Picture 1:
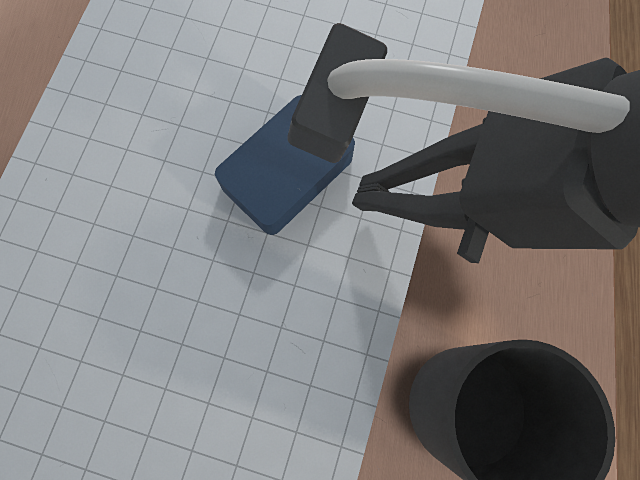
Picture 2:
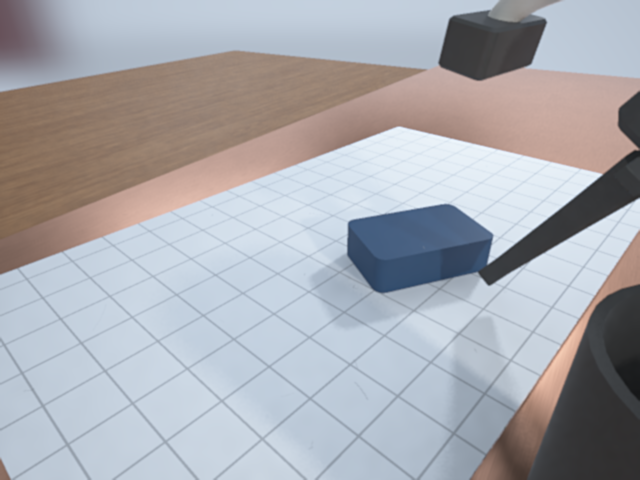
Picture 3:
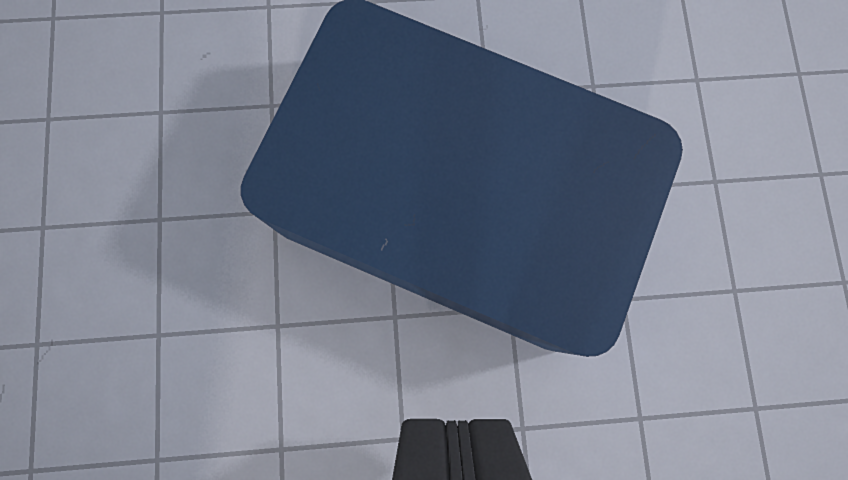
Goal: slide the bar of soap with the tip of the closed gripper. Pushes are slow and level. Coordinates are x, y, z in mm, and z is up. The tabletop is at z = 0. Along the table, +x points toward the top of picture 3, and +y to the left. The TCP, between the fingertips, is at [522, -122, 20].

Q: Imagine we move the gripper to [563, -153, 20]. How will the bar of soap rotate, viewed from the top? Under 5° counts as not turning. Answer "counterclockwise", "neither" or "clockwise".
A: counterclockwise
